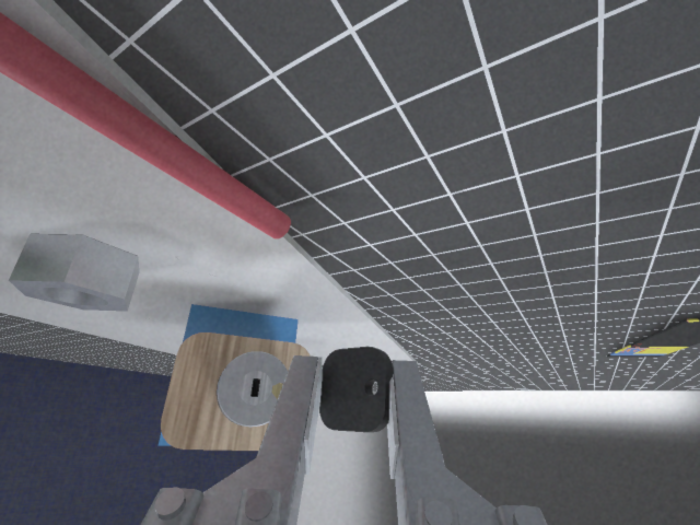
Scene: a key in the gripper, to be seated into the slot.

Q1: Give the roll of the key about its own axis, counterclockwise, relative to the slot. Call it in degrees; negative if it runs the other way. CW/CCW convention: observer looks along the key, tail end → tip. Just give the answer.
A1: 0
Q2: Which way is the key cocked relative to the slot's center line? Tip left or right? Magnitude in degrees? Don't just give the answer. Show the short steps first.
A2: Tip at (275, 389)
30 mm back along its center line: (352, 388)
If it were straight, that would be at (298, 382)
The difference has a component of 59.7 px right
At about 3.73 px/mm, that's 59.7 / 3.73 = 16.0 mm
Its tail end leans asin(16.0 / 30) = 32° that way, so its tip points left
Answer: 32 deg left
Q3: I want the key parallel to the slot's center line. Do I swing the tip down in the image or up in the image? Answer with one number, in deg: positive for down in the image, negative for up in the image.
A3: 1
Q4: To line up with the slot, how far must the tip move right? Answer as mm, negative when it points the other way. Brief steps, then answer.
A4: Tip at (275, 389), slot at (255, 387)
Gap along the axis ≈ 26.9 mm
Pushed straight in, it lands at (261, 393)
Its miss has a component of 6.7 px right
Scale that way ≈ 2.7 px/mm
Offset = 6.7 / 2.7 = 2.5 mm
Answer: -2.5
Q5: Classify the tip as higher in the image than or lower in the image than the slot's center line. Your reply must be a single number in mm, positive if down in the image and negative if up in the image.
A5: 2.2
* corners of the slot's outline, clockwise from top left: (253, 378), (260, 378), (258, 397), (250, 396)
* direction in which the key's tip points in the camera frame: [-0.81, 0.20, 0.55]
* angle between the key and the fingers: 68 deg
